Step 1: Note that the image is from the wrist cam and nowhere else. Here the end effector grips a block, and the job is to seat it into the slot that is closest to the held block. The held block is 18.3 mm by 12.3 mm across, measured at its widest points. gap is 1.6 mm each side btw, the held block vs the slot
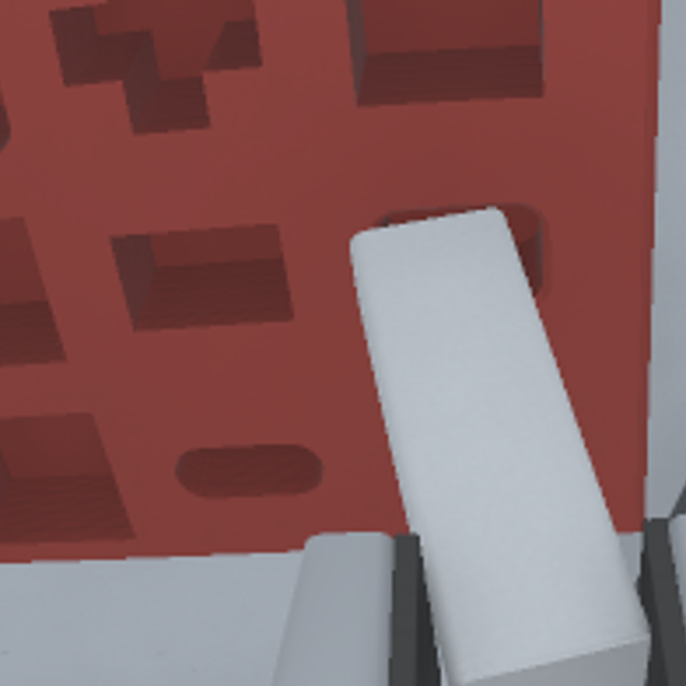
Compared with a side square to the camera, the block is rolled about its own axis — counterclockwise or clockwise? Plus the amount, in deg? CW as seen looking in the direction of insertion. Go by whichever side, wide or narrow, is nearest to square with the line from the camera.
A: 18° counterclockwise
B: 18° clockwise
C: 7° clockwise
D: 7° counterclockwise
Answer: C
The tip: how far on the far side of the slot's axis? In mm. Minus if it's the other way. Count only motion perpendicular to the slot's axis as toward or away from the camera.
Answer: -10.5
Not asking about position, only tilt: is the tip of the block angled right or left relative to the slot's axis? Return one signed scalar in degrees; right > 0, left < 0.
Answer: -13
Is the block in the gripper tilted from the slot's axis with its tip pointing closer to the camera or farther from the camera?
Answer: closer
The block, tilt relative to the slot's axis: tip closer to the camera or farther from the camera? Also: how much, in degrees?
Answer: closer, 10°
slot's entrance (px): (461, 262)
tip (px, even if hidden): (429, 255)
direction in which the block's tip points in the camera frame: [-0.30, -0.76, 0.58]
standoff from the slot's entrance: 14.6 mm
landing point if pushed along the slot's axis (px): (433, 193)
